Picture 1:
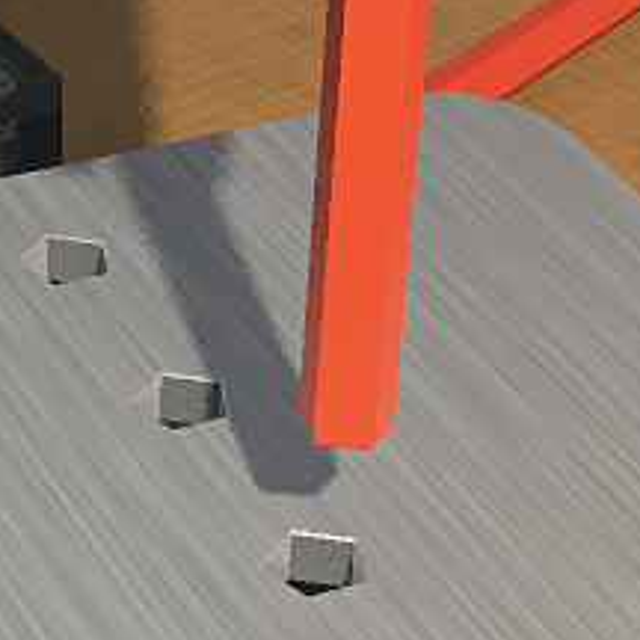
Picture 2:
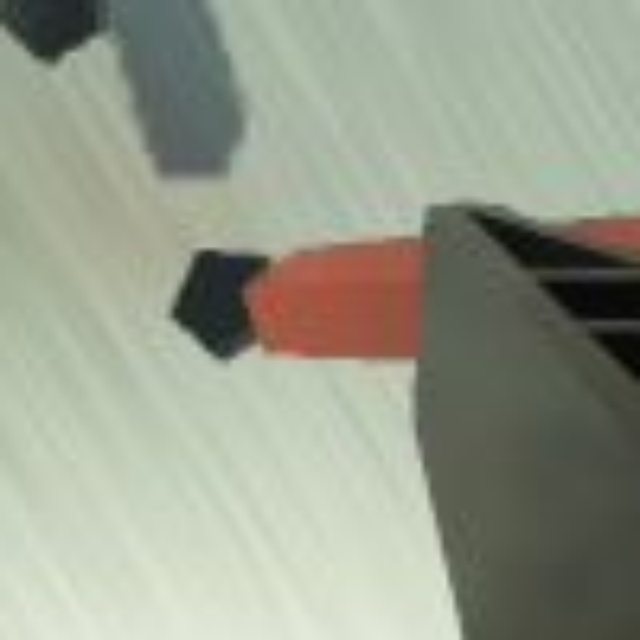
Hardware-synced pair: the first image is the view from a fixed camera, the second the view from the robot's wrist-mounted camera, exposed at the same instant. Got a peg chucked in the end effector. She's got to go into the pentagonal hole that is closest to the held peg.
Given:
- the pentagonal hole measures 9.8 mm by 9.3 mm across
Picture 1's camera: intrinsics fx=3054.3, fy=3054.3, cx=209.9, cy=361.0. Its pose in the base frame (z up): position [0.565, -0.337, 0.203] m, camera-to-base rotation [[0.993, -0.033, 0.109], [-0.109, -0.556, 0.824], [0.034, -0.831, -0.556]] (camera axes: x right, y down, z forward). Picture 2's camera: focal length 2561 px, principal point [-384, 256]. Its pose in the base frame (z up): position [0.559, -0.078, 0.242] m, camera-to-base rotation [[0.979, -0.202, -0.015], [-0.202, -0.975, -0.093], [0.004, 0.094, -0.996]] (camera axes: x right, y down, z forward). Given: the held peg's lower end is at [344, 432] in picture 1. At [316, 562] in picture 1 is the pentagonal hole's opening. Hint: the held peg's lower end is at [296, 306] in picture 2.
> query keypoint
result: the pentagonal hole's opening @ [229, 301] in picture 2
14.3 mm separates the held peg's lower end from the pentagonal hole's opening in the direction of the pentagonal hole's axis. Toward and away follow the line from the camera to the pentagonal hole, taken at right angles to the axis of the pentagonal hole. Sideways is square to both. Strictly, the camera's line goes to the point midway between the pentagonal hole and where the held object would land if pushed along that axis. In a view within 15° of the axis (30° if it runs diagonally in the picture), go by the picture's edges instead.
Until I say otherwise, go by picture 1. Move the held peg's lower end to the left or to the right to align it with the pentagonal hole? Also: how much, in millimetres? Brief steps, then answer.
Tip at [344, 432], pentagonal hole at [316, 562]
Gap along the axis ≈ 14.3 mm
Pushed straight in, it lands at [336, 556]
Its miss has a component of 19.0 px to the right
Scale that way ≈ 10.67 px/mm
Offset = 19.0 / 10.67 = 1.8 mm
Answer: left, 1.8 mm

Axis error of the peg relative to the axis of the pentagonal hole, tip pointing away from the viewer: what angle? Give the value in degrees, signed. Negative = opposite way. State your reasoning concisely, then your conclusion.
If it were straight, the peg would be seen about 55° from end-on
It's seen about 62° from end-on
Its tail end leans 62 - 55 = 7° away from the viewer, so its tip points toward the viewer
Answer: -7

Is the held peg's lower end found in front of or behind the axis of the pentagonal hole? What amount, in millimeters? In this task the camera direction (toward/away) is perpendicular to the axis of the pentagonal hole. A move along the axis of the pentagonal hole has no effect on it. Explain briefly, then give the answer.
Picture 1: tip at [344, 432], pentagonal hole at [316, 562]
Picture 2: tip at [296, 306], pentagonal hole at [229, 301]
Let g be the gap along the axis, d the offset away from picture 1's camera, and s the offset to the right in picture 1
s ≈ 1.8 mm
In picture 1 it looks 12.0 mm out along the axis: 0.79 g + 0.61 d = 12.0
In picture 2 it looks -1.8 mm across the axis (down is positive): -0.9 d - 0.44 s = -1.8
Solving: g = 14.3 mm, d = 1.1 mm
Answer: behind, 1.1 mm
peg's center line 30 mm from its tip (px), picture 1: [368, 128]
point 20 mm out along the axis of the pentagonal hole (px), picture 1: [328, 385]
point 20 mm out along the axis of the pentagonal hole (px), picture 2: [292, 330]
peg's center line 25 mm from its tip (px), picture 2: [395, 305]
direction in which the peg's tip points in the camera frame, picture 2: [-0.01, 0.02, 1.00]
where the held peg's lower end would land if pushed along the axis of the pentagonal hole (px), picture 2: [250, 287]
